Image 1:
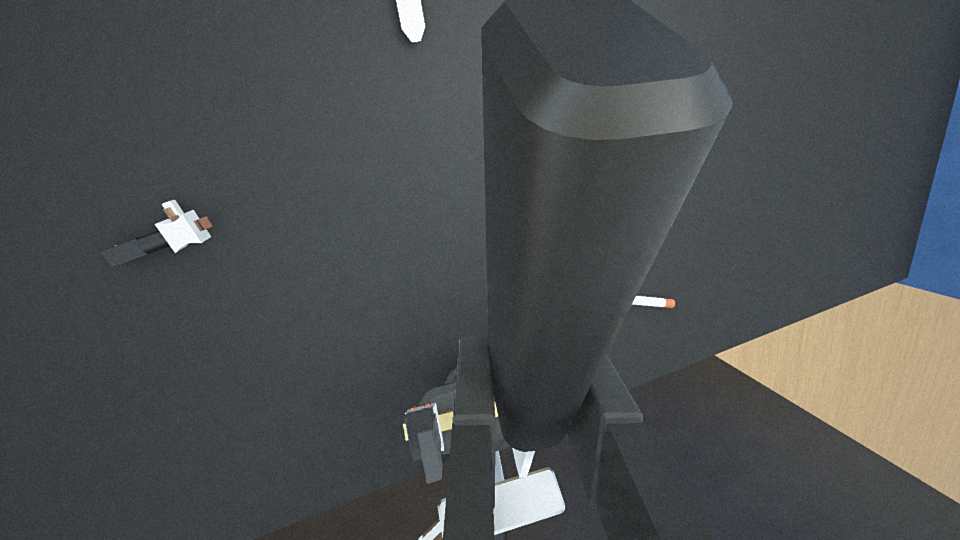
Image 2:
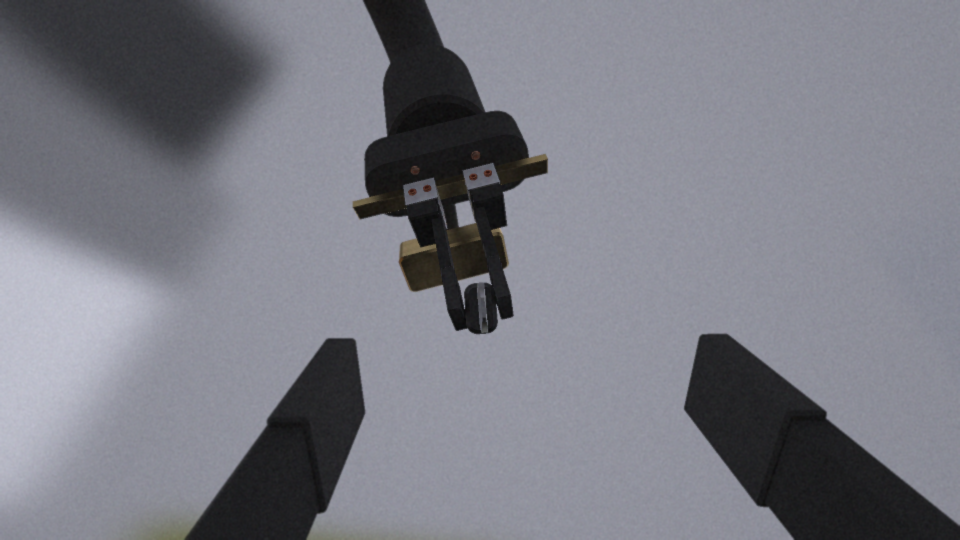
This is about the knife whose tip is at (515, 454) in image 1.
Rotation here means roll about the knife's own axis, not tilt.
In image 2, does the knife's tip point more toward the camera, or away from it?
Toward
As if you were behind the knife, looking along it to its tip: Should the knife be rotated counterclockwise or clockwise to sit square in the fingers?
Clockwise
